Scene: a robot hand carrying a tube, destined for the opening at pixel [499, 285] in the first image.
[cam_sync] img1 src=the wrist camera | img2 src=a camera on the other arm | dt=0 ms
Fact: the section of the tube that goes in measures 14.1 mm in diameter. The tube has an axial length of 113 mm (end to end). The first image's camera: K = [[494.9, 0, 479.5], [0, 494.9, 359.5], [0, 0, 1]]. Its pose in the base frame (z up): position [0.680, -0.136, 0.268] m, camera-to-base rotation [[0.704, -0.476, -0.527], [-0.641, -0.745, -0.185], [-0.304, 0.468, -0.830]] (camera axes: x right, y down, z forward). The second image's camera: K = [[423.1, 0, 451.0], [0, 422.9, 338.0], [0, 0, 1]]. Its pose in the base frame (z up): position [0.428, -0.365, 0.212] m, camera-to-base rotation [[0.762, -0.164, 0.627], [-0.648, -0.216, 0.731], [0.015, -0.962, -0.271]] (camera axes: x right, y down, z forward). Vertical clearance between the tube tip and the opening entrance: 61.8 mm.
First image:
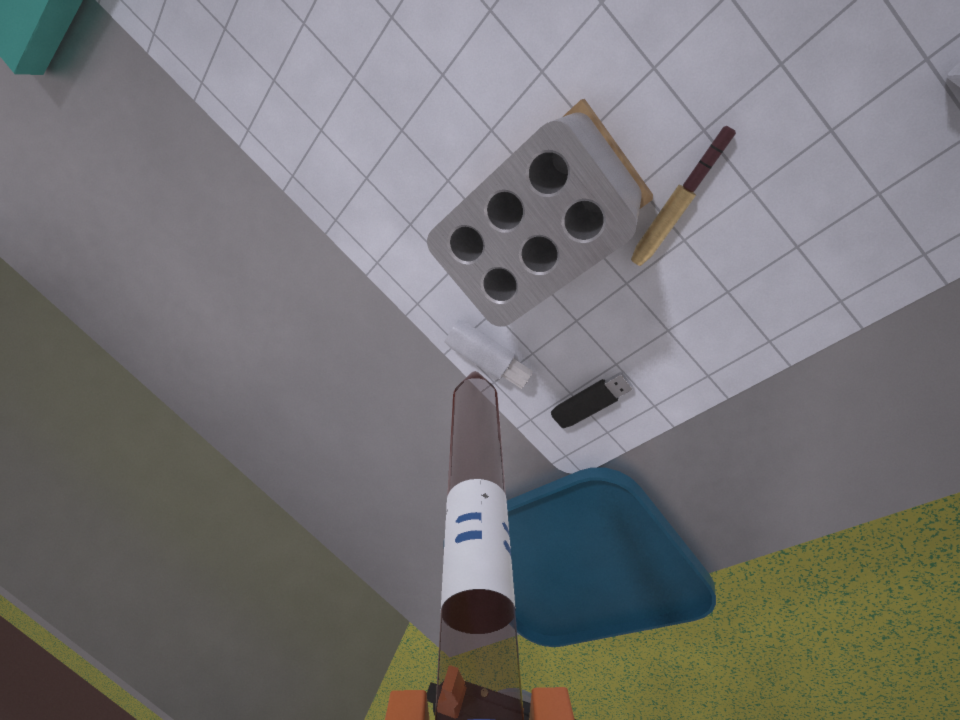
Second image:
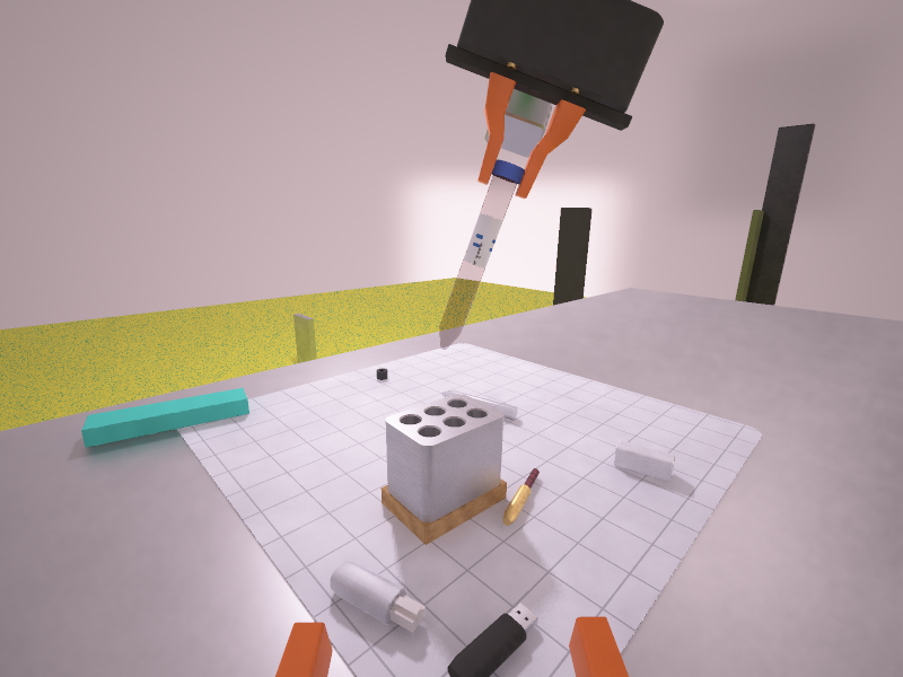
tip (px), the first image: (475, 375)
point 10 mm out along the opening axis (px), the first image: (492, 293)
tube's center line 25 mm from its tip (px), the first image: (475, 421)
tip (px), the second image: (443, 348)
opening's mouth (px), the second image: (429, 431)
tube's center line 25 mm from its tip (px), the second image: (456, 311)
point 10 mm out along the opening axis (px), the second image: (429, 417)
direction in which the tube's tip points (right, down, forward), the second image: [-0.33, 0.90, 0.28]
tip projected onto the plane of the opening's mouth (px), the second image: (442, 437)
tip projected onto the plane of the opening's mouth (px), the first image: (519, 306)
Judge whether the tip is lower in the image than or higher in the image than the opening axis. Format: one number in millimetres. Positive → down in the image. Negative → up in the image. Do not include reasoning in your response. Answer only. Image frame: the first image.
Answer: 8.4
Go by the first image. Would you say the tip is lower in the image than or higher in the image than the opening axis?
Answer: lower
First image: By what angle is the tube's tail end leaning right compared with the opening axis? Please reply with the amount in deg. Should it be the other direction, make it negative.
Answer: 18.6
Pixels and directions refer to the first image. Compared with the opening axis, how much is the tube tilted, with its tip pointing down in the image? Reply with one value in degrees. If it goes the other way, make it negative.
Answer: -1.0
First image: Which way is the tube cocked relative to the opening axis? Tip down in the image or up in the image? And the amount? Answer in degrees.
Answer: 1.0 degrees up
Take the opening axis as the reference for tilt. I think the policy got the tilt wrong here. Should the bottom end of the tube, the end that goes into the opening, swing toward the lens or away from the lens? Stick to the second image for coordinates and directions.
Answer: toward
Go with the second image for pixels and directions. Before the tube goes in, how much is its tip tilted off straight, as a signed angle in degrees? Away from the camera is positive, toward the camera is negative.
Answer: +2.3°
